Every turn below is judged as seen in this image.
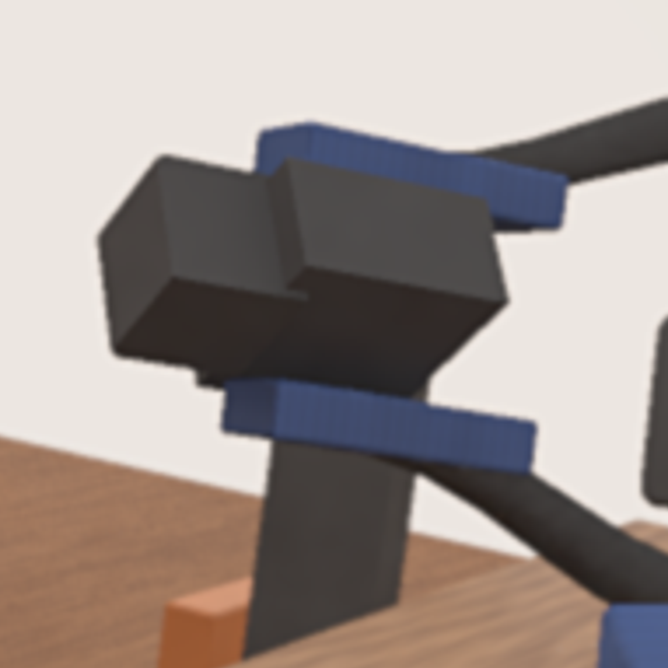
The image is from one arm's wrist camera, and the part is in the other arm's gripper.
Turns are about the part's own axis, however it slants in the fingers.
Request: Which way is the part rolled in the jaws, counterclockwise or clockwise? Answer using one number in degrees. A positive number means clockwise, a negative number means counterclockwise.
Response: -32
